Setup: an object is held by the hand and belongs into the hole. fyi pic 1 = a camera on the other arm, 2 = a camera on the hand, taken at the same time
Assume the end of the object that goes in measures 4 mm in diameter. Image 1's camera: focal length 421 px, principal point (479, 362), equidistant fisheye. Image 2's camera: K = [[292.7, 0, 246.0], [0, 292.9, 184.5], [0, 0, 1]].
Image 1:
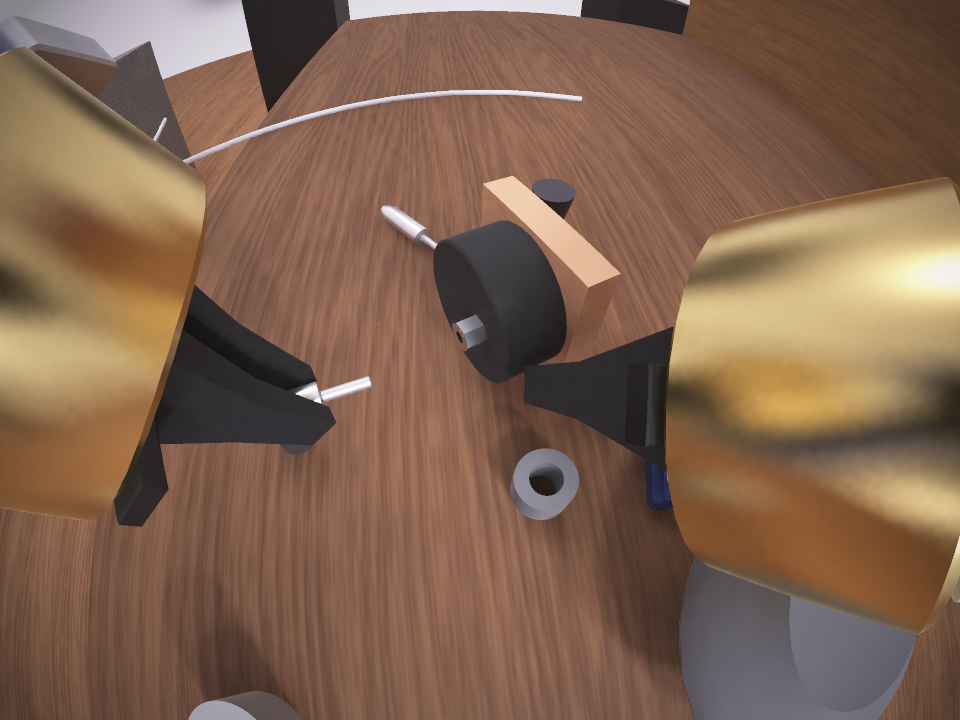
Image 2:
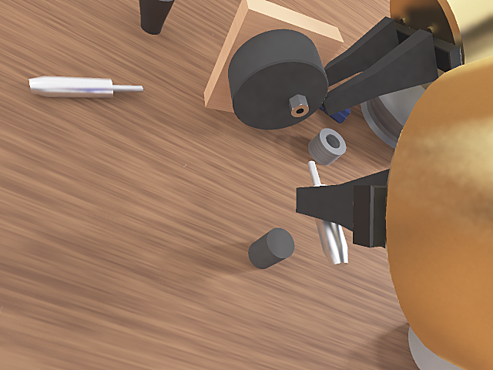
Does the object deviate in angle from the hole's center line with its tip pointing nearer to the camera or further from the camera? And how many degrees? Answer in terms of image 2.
7 degrees further

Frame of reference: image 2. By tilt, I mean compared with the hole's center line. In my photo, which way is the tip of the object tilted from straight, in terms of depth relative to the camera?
Away from the camera

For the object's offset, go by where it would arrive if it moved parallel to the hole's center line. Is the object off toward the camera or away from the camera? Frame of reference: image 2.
away from the camera

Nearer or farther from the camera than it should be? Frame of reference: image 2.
farther

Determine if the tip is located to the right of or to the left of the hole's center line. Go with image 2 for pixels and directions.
Left
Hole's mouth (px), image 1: (459, 337)
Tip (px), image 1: (371, 381)
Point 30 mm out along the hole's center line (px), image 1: (379, 372)
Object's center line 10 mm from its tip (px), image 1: (343, 390)
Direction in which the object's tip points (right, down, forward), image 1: [0.90, -0.29, 0.32]
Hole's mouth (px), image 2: (300, 111)
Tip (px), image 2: (310, 162)
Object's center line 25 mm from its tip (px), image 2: (321, 202)
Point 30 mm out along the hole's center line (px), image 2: (312, 153)
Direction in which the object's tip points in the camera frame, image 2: [-0.10, -0.83, 0.55]
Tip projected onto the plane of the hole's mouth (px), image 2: (297, 114)
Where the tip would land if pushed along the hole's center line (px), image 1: (459, 341)
